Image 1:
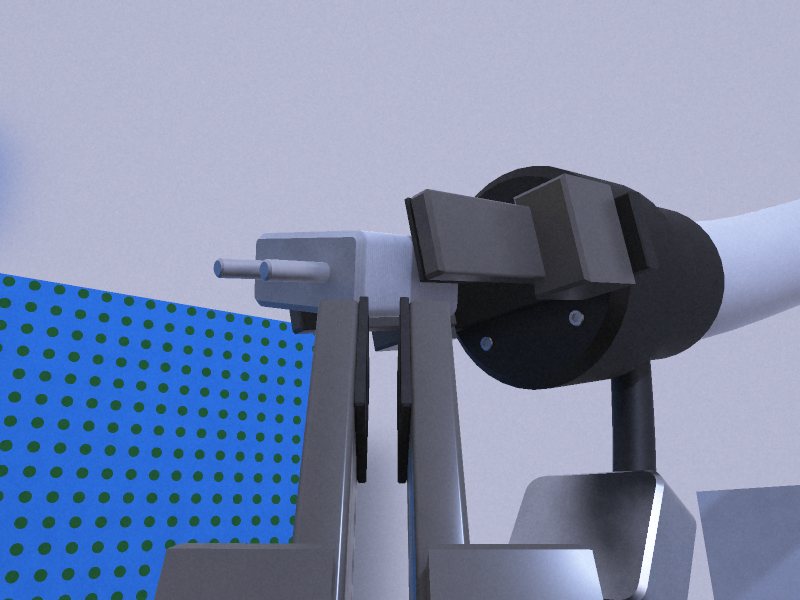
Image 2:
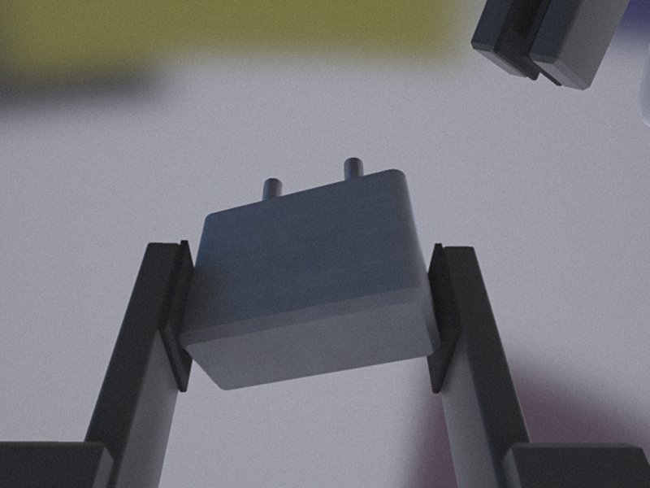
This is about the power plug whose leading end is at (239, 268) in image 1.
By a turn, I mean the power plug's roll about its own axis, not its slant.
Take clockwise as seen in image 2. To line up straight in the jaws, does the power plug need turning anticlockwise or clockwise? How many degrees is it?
18.5 degrees clockwise
